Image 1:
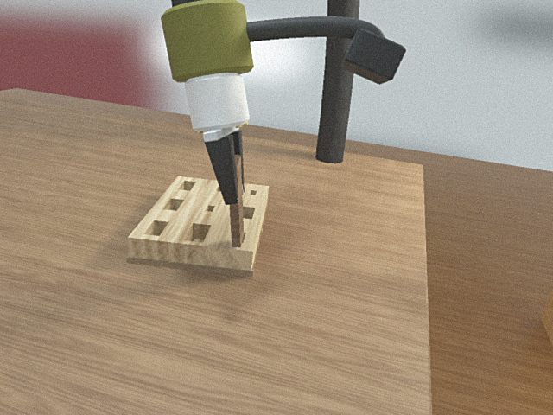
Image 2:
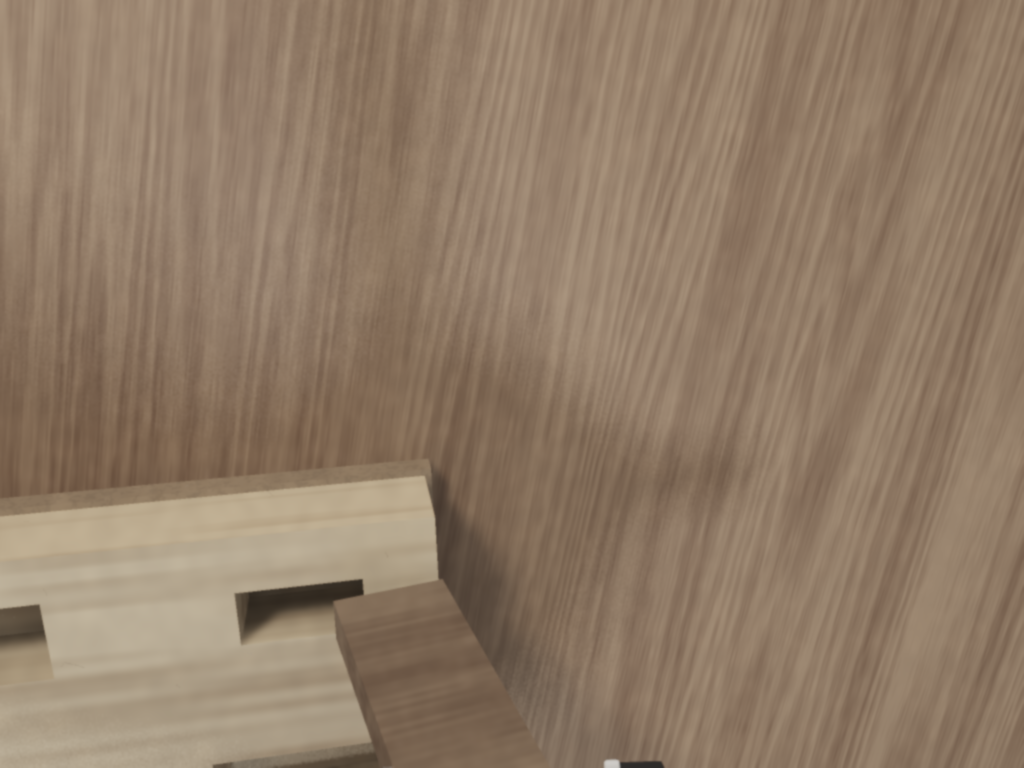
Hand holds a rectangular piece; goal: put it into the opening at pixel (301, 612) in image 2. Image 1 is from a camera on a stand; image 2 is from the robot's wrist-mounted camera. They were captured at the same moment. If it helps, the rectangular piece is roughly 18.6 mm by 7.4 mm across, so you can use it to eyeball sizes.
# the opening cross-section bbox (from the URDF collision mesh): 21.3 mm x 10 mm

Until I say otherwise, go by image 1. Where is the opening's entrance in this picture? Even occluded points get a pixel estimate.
(238, 237)

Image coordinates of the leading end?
(238, 240)

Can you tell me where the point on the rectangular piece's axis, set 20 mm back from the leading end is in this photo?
(237, 221)

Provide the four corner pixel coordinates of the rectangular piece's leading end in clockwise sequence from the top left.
(235, 233), (243, 234), (240, 247), (231, 247)

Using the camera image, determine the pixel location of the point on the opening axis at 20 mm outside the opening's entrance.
(240, 216)

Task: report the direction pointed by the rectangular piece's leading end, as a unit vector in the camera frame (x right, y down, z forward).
[0.00, 0.84, 0.54]

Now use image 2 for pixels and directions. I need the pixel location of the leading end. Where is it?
(389, 608)

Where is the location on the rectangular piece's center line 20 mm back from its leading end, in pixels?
(422, 681)

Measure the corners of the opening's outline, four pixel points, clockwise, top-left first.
(234, 593), (362, 578), (367, 630), (241, 645)

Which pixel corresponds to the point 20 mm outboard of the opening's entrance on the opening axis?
(298, 680)

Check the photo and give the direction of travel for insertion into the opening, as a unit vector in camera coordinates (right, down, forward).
[-0.18, -0.29, 0.94]

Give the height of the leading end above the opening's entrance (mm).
4.0

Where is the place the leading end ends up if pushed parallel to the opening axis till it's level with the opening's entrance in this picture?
(388, 596)

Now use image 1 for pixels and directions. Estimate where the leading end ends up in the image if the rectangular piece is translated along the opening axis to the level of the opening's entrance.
(237, 244)

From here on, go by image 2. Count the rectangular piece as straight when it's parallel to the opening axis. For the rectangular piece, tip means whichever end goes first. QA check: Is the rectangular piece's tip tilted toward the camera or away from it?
The tip is tilted 3.7° toward the camera.

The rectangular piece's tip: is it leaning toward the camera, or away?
toward

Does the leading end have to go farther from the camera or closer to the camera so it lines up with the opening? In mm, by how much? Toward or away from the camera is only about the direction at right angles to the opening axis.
1.8 mm farther

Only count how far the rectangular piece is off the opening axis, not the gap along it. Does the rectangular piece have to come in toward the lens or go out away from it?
out

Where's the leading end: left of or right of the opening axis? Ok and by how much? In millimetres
14.7 mm right

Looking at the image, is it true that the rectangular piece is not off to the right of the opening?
No
